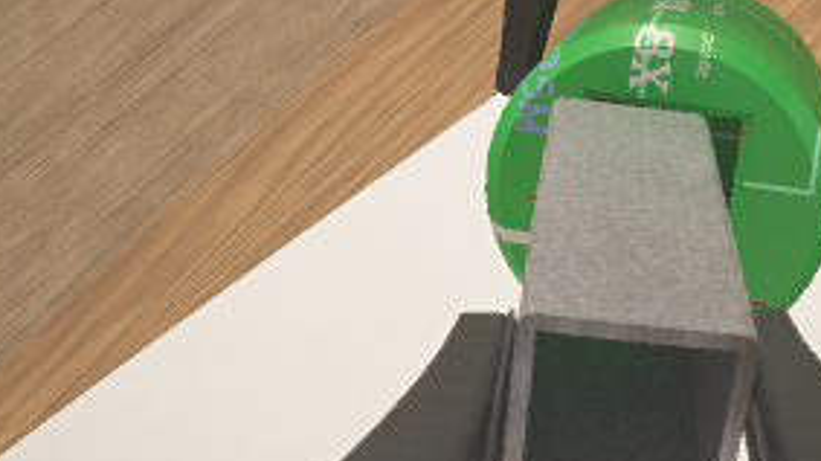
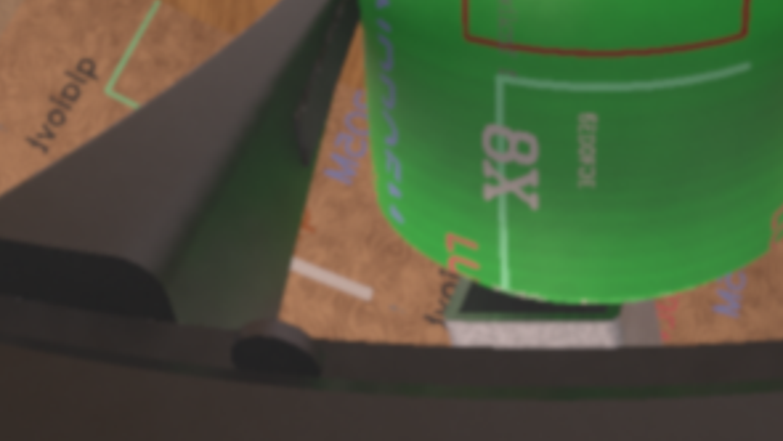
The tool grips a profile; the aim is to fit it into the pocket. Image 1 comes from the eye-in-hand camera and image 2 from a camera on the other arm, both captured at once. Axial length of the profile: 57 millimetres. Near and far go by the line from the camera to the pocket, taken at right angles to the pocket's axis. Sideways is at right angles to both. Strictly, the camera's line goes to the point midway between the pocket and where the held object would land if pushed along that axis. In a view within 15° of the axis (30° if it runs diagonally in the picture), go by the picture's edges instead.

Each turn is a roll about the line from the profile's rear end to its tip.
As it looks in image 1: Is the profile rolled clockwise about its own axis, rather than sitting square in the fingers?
yes
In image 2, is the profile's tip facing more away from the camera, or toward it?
toward
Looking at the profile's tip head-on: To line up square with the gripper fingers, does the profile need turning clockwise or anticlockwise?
clockwise
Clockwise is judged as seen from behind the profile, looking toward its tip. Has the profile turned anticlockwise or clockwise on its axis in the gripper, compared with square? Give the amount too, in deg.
8° clockwise
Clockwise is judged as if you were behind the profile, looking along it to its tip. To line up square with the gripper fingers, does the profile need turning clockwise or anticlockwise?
anticlockwise
